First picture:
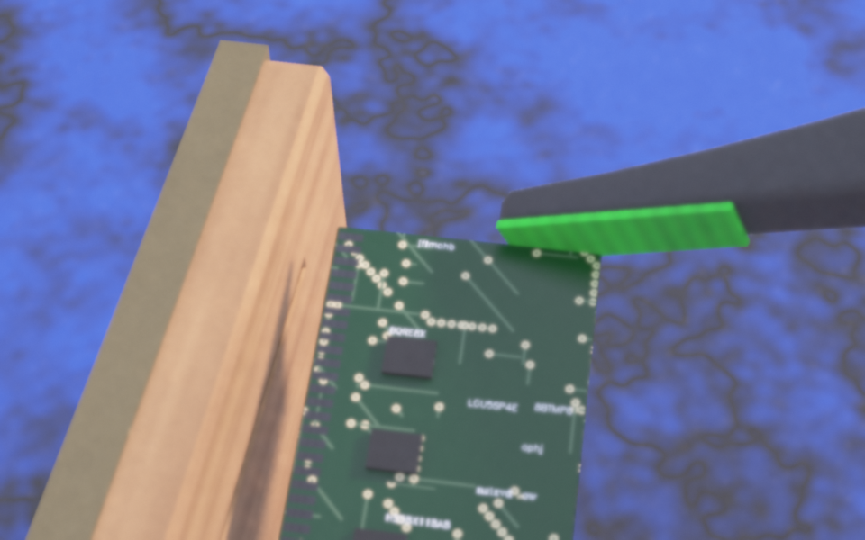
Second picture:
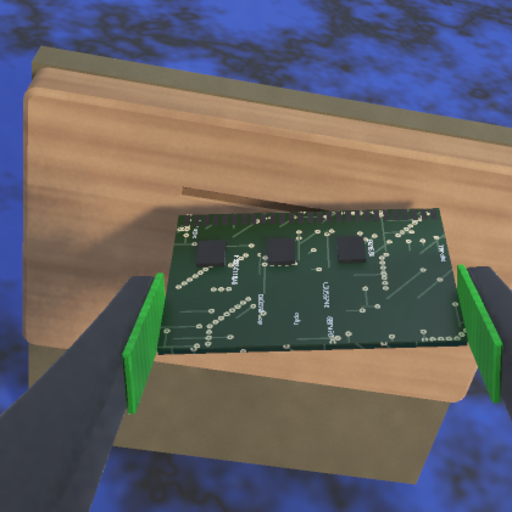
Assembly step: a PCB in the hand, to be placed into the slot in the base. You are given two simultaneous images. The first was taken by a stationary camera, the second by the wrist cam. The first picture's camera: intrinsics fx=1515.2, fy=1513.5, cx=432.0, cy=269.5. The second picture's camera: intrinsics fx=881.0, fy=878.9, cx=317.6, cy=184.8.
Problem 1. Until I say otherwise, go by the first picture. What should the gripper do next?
Twist the PCB 12° clockwise, as seen from its rear end. Move the PCB 2.4 mm down in the image and 4.3 mm away from the camera. Then guide it straight in.
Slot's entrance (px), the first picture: [259, 415]
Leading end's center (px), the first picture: [304, 404]
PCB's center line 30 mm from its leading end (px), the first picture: [520, 429]
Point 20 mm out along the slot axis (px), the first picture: [398, 434]
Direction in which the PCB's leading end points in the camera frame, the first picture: [-0.99, -0.11, 0.10]
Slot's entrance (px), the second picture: [306, 212]
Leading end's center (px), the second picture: [309, 213]
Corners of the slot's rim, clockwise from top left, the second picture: [183, 188], [427, 227], [425, 234], [182, 196]
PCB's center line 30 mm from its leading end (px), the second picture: [311, 314]
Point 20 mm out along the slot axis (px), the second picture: [305, 270]
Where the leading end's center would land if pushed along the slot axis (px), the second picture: [309, 194]
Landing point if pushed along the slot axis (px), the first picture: [254, 397]
